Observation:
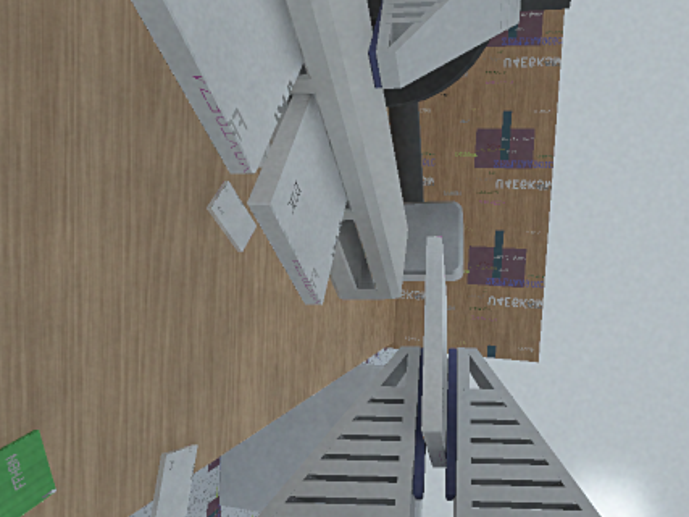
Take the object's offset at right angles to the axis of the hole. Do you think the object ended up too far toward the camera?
Yes
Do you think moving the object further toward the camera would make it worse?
Yes
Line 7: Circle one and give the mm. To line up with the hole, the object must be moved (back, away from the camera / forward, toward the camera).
Back, away from the camera, 5 mm
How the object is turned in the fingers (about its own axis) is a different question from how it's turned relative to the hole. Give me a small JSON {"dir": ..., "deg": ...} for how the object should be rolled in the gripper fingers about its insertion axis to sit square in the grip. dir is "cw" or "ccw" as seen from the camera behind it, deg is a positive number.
{"dir": "cw", "deg": 4}
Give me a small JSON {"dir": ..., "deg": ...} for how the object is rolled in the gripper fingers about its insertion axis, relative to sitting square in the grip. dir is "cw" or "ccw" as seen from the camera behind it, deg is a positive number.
{"dir": "ccw", "deg": 4}
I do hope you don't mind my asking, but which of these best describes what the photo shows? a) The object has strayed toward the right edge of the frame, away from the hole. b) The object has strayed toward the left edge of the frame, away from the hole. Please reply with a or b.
a
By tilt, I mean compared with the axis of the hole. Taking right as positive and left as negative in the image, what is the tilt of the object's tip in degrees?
-2°
